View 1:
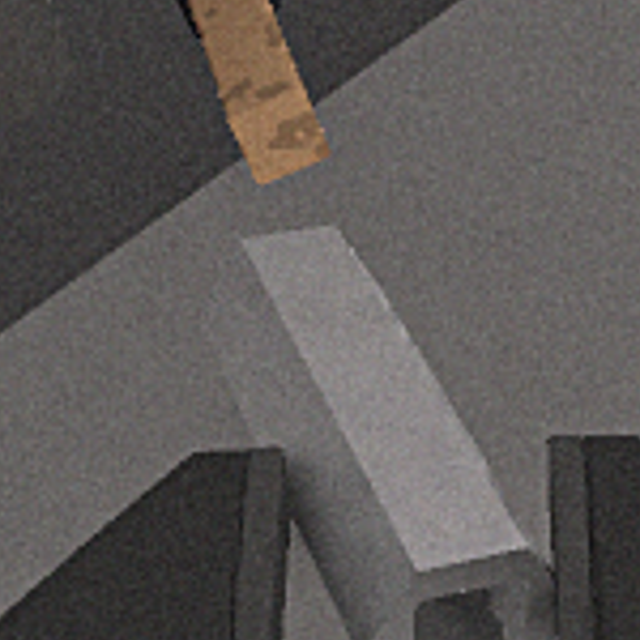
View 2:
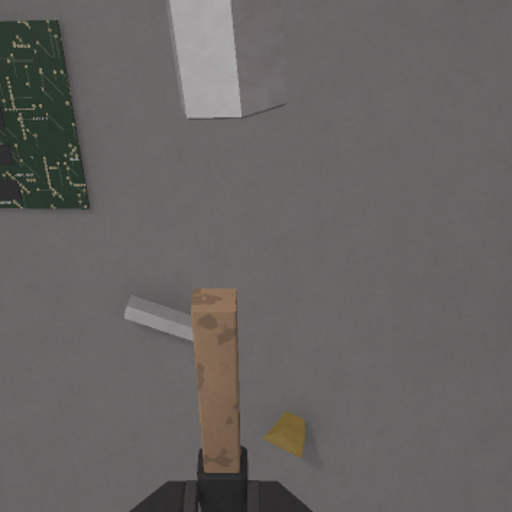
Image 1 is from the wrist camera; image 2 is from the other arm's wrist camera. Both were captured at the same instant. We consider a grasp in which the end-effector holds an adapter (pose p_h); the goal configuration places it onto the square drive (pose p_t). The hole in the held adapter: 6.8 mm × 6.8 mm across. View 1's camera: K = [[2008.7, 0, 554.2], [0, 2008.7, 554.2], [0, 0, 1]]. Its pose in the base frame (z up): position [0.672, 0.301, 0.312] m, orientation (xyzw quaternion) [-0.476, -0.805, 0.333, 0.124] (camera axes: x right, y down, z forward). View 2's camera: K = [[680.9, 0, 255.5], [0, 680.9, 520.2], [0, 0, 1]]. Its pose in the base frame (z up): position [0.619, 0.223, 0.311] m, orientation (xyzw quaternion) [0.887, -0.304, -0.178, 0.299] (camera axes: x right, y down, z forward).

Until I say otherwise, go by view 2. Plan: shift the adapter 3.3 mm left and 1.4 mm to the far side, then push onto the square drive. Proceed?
Not yet. Swing the adapter's tail end 5° right and 6° to the near side, pivoting on its leading end. Roll it 20° counterclockwise, as seen from its tail end. Then make that move, and guide it straight on.
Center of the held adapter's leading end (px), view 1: x=288, y=300
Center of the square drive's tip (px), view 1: x=280, y=137
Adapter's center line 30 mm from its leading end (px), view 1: x=438, y=575
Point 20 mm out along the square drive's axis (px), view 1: x=326, y=259
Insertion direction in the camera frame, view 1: [-0.27, -0.59, 0.76]
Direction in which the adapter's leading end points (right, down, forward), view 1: [-0.38, -0.62, 0.68]
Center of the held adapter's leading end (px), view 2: x=233, y=107
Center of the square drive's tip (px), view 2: x=214, y=300
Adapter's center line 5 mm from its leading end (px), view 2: x=227, y=54
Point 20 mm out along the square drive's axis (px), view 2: x=206, y=150
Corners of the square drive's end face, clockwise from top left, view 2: x=193, y=288, x=236, y=288, x=236, y=312, x=190, y=312
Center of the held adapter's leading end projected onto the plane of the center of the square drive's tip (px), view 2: x=237, y=304
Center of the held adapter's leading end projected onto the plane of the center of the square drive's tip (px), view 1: x=235, y=141
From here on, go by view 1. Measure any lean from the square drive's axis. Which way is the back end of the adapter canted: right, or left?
It's canted right.
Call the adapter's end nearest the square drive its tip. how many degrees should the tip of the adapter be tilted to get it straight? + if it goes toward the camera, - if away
-6°
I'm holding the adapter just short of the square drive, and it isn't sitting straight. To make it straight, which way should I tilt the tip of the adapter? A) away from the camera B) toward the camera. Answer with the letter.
A
